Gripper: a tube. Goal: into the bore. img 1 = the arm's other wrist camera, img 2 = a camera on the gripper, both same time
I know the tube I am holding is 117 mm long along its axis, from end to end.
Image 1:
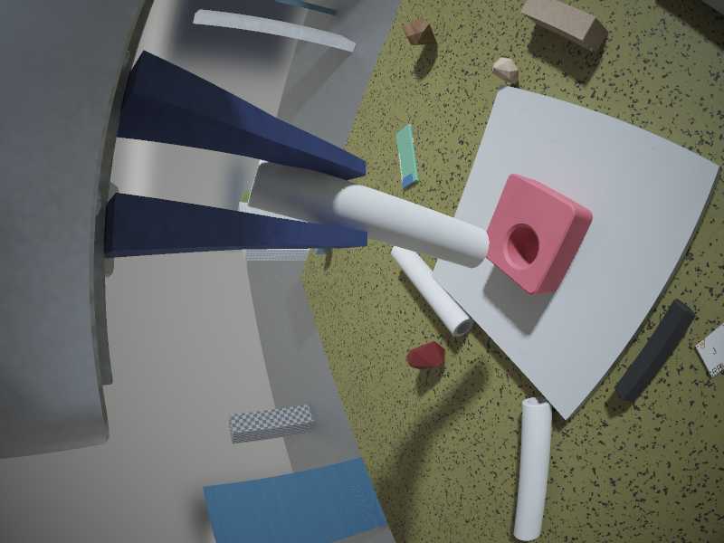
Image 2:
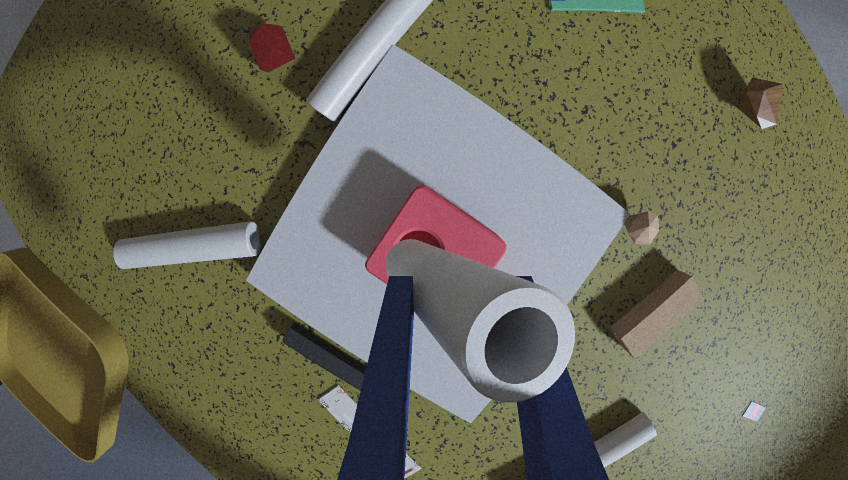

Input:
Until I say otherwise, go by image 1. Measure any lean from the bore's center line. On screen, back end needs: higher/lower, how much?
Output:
Lower, 12°

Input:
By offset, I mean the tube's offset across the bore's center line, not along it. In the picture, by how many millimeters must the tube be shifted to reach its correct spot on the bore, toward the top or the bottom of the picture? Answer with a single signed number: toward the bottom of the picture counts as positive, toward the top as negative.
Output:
-3 mm

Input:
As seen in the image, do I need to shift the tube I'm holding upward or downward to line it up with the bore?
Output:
upward

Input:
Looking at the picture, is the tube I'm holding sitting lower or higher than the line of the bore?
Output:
lower

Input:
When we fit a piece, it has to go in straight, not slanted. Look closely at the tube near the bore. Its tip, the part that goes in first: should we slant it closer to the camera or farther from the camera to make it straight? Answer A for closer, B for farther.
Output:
B

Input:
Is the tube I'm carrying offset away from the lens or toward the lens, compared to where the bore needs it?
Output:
It's offset away from the lens.

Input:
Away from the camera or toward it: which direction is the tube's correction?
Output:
Toward the camera.

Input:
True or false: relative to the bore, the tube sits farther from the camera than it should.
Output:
True
